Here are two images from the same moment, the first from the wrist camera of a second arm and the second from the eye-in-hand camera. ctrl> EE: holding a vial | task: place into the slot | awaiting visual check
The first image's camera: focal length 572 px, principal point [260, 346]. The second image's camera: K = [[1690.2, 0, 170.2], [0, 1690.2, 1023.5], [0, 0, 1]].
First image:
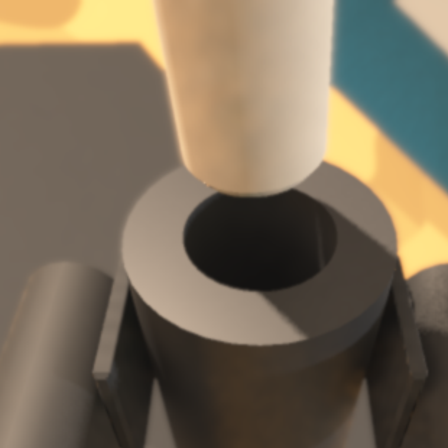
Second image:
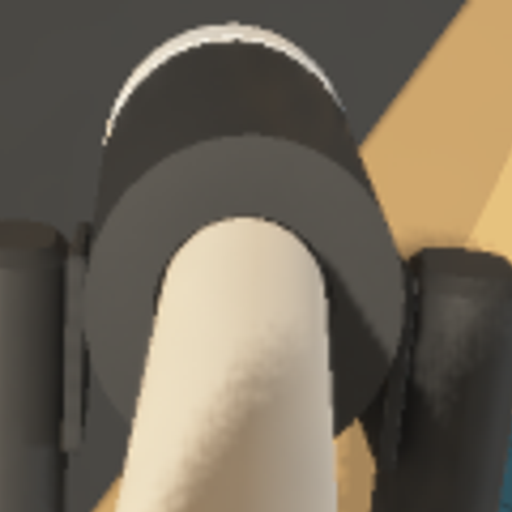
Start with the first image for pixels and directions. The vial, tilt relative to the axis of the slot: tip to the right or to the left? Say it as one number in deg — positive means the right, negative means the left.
3
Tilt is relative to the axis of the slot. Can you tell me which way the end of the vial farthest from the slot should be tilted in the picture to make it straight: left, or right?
Right
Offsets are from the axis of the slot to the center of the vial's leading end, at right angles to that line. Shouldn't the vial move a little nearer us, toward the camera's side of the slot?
Yes
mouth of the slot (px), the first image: [260, 233]
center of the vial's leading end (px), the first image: [254, 153]
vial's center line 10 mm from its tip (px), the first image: [247, 48]
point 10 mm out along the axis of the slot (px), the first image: [260, 149]
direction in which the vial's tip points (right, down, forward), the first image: [0.05, 0.57, 0.82]
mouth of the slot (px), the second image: [243, 313]
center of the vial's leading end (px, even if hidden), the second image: [243, 302]
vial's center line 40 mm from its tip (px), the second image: [230, 479]
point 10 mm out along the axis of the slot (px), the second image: [247, 348]
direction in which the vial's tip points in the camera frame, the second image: [0.06, -0.62, 0.78]
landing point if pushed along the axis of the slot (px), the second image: [240, 278]
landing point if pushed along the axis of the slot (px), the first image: [255, 214]
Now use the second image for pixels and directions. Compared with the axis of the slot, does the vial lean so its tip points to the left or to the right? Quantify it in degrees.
right, 3 degrees
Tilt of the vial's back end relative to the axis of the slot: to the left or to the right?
left
